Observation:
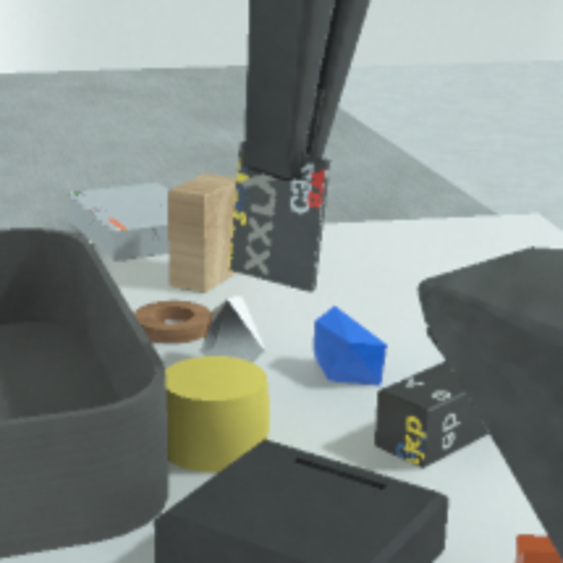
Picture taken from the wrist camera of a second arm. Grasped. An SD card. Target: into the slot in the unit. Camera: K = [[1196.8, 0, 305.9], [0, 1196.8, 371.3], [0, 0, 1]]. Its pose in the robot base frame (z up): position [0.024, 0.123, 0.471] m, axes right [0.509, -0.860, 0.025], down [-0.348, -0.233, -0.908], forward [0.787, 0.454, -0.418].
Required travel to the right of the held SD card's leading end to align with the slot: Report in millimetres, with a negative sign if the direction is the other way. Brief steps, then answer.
Lower end at (271, 280), slot at (339, 473)
Gap along the axis ≈ 37.9 mm
Pushed straight in, it lands at (269, 419)
Its miss has a component of 71.3 px to the left
Scale that way ≈ 4.04 px/mm
Offset = 71.3 / 4.04 = 17.6 mm
=> +17.6
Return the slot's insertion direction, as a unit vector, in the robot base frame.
[0.00, 0.00, -1.00]
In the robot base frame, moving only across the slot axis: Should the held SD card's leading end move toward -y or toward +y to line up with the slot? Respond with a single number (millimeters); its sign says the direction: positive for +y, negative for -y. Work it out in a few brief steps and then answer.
Move to the right ≈ 17.7 mm, along [0.50, -0.87, 0.00]
Move further from the camera ≈ -27.3 mm, along [0.87, 0.50, 0.00]
y: 17.7 × -0.87 + -27.3 × 0.5 = -29.0 mm
=> -29.0
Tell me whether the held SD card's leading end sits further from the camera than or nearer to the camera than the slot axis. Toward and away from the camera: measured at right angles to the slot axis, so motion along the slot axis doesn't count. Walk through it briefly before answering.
Lower end at (271, 280), slot at (339, 473)
Gap along the axis ≈ 37.9 mm
Pushed straight in, it lands at (269, 419)
Its miss has a component of 52.2 px further from the camera
Scale that way ≈ 1.91 px/mm
Offset = 52.2 / 1.91 = 27.3 mm
=> further
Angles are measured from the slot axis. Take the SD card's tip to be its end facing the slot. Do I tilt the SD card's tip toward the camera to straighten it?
No.
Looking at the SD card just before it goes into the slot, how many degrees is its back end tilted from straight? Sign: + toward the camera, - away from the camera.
-5°
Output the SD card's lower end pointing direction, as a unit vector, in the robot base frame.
[-0.11, 0.03, -0.99]
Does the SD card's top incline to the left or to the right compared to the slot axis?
right
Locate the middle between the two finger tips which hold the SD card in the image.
(280, 173)
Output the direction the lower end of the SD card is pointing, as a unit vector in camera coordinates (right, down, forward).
[-0.11, 0.93, 0.34]
